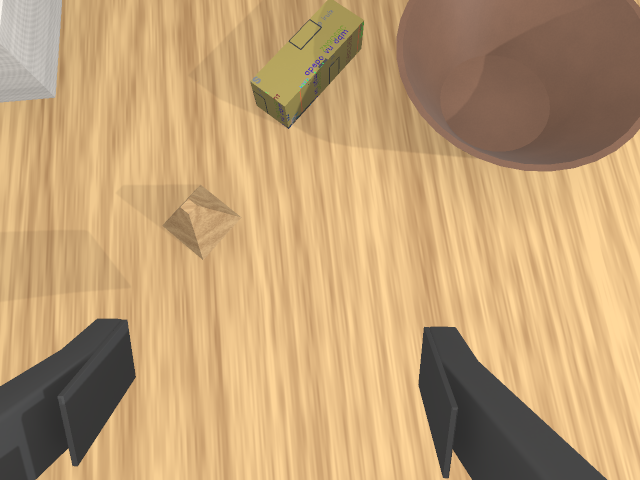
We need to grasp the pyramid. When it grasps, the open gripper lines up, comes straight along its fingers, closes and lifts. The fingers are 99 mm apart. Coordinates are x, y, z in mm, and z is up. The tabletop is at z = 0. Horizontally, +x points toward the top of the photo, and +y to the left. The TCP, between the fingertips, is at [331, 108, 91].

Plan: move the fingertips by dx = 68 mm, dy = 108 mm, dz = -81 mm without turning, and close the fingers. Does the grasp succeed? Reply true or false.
false
